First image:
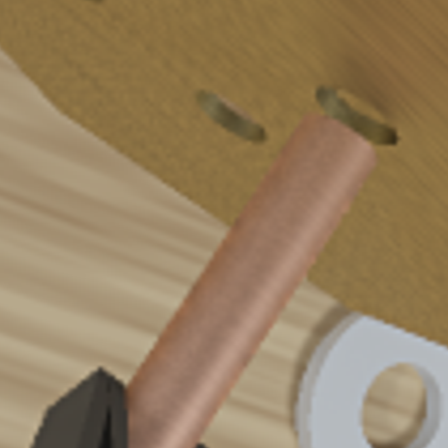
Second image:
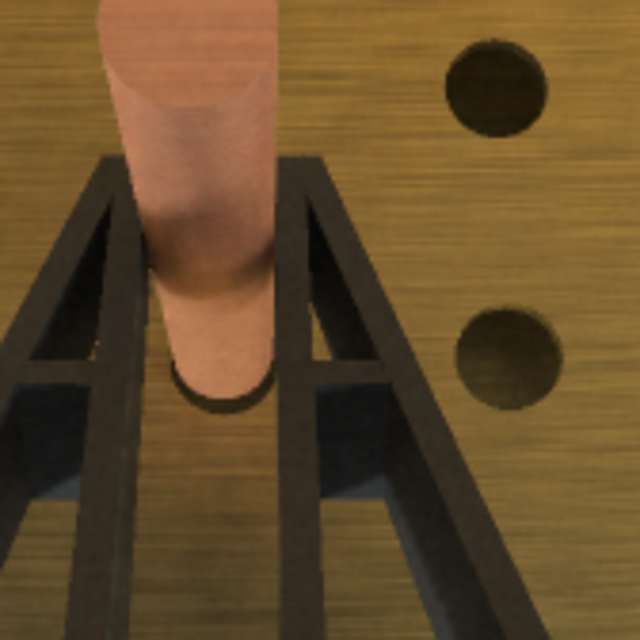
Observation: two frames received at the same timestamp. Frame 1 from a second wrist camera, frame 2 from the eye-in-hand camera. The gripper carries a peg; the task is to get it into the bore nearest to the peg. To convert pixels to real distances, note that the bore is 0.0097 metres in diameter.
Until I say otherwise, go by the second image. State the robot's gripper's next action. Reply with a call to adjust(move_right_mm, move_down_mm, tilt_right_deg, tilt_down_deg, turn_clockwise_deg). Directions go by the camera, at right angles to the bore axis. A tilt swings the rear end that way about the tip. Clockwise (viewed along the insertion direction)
adjust(0.1, 0.4, 0, 0, 0)
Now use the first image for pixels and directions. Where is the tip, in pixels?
(340, 139)
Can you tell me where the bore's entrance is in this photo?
(356, 116)
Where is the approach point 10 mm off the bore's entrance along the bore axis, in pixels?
(304, 197)
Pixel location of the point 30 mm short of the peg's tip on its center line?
(177, 391)
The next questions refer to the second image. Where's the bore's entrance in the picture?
(224, 360)
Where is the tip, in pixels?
(222, 350)
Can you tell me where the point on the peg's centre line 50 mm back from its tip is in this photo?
(205, 193)
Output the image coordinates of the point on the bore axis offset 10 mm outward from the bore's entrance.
(221, 338)
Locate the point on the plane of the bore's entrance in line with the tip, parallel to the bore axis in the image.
(223, 356)
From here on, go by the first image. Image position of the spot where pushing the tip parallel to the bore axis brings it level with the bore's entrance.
(354, 117)
